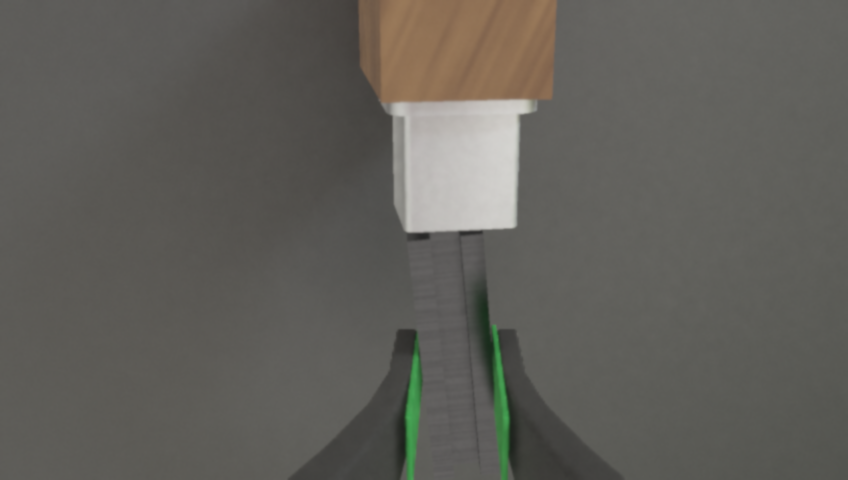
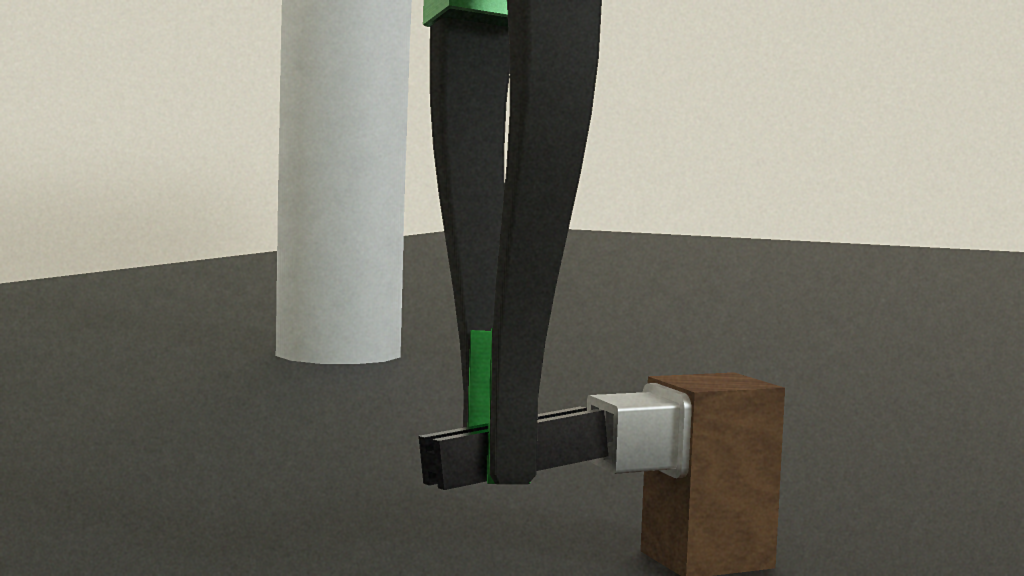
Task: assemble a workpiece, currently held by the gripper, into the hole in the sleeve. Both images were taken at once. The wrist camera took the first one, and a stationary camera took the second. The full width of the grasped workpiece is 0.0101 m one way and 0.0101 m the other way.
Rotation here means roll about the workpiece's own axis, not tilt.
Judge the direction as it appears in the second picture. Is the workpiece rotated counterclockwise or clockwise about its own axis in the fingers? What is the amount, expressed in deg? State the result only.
4° clockwise
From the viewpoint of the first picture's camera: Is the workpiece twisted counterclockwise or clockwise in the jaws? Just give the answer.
Counterclockwise
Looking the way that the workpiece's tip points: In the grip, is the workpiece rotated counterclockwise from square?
No
